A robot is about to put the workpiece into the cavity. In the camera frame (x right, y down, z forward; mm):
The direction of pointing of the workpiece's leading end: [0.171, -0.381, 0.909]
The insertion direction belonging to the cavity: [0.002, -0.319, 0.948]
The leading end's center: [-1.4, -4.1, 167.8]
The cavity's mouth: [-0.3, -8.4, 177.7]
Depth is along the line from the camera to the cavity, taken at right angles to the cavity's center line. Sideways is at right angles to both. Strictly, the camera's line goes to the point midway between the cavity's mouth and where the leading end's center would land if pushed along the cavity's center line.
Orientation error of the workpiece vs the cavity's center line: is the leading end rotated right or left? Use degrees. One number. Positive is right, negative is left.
+10
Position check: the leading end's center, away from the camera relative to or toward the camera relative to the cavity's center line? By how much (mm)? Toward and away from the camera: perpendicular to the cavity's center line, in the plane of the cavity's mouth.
away, 1 mm
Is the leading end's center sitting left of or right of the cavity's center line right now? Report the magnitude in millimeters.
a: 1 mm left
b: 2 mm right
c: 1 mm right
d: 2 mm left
a
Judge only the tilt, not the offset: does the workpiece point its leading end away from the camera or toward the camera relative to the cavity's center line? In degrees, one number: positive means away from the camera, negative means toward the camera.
-4
